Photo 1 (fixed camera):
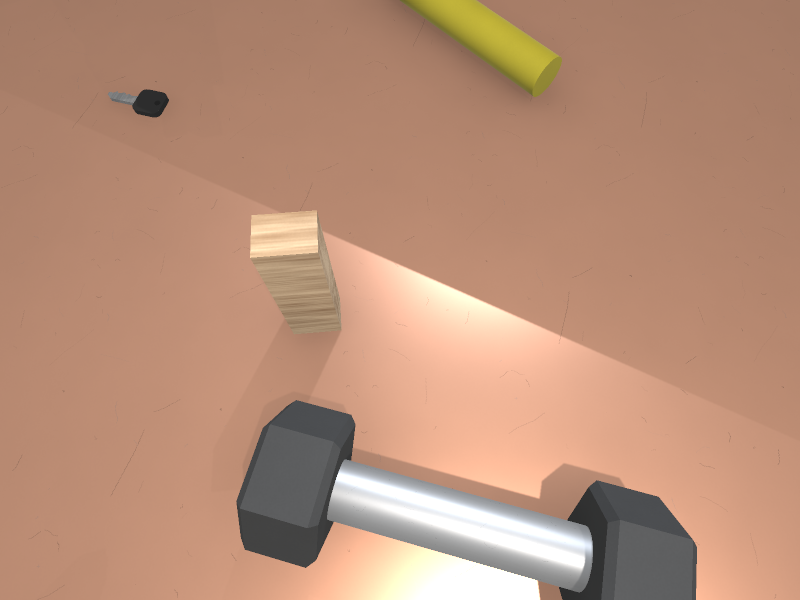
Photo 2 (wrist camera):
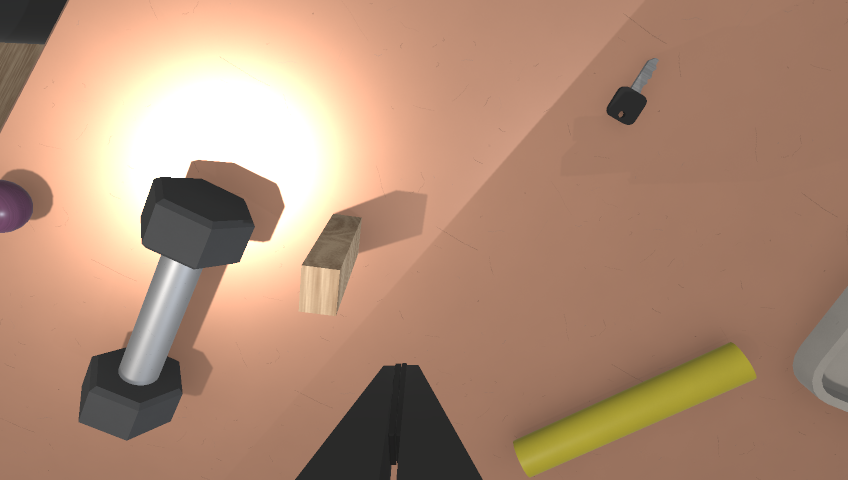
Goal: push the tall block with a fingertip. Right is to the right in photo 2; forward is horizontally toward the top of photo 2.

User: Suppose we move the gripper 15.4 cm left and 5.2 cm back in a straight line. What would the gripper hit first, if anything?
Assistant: Nothing
